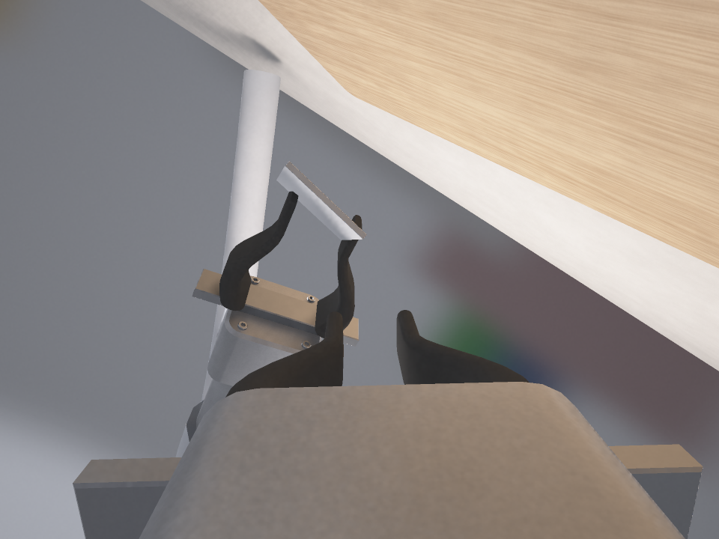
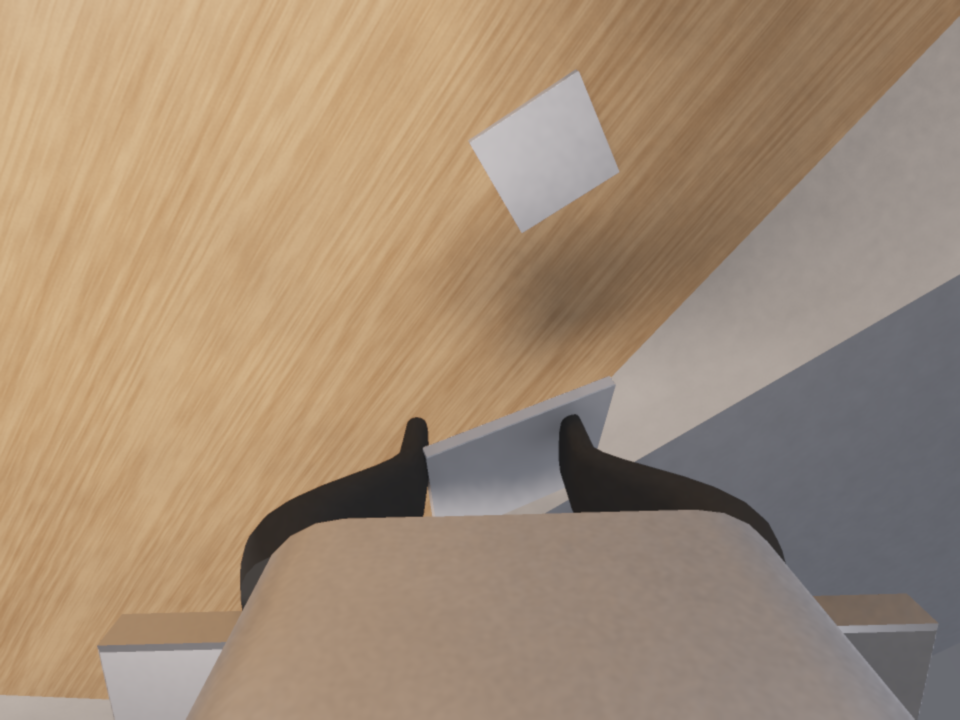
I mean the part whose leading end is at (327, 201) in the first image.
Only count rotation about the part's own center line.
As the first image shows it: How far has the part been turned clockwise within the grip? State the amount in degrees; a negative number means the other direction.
23
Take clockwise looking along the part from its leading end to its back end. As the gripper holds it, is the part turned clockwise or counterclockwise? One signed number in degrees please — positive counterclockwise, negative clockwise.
-23
